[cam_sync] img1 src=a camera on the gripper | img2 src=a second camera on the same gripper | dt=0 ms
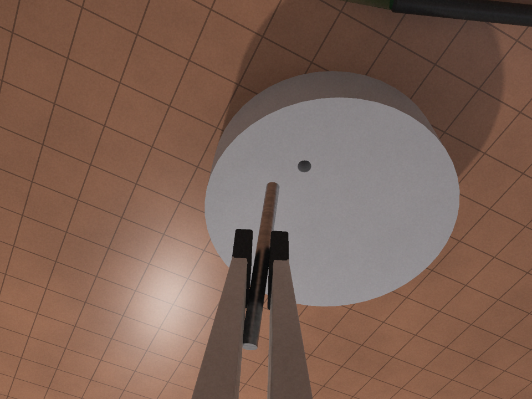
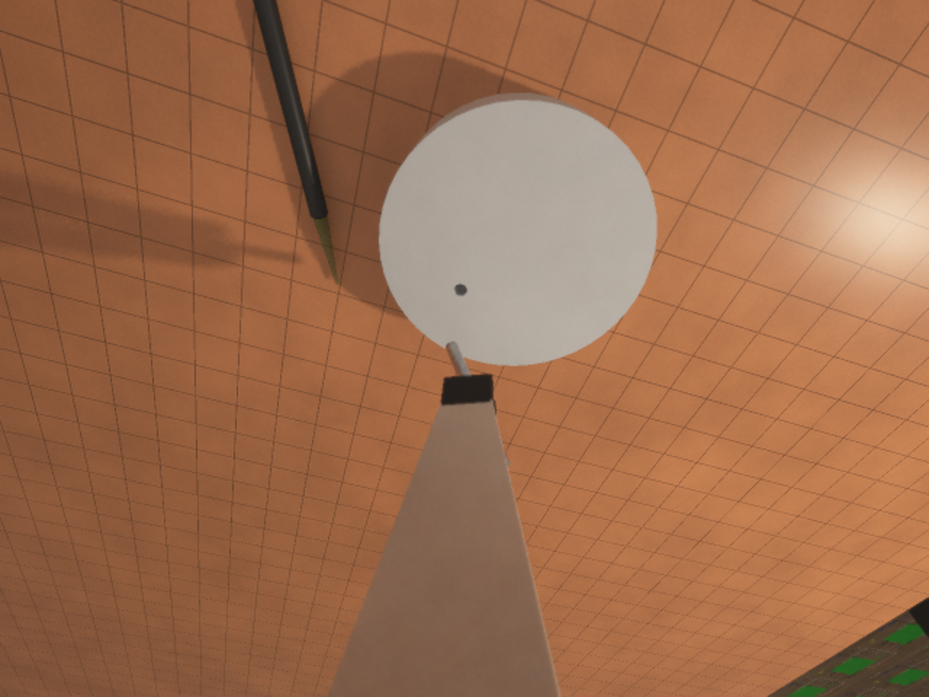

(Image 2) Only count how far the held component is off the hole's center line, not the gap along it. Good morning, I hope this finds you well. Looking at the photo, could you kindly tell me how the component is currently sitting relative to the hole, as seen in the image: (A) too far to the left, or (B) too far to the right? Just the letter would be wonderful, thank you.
A
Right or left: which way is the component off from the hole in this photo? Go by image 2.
It's off to the left.
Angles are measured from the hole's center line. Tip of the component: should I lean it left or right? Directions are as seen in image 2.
Right.
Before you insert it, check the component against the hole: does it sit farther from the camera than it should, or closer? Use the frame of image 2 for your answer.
Farther
